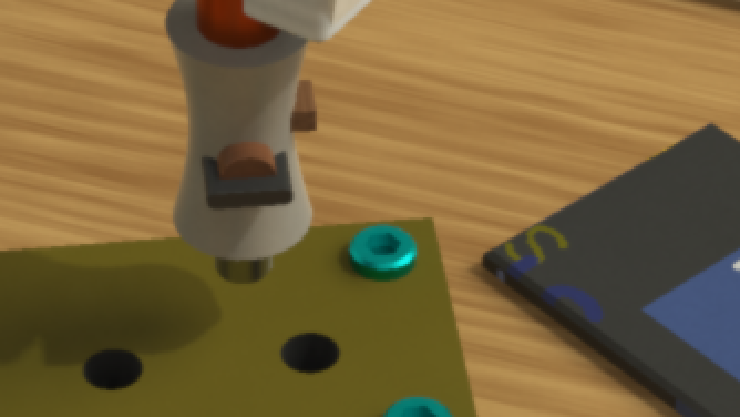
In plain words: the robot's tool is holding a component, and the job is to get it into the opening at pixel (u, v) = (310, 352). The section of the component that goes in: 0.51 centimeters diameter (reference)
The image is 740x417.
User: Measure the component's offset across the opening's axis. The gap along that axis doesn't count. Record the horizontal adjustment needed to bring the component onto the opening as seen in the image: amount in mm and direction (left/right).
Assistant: 5.8 mm right

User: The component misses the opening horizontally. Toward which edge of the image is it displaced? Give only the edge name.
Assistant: left

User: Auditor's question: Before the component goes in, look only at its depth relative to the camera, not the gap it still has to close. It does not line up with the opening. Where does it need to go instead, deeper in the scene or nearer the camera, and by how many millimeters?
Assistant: Nearer the camera, 4.5 mm

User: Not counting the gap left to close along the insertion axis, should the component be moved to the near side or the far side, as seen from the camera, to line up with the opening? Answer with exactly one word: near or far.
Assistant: near
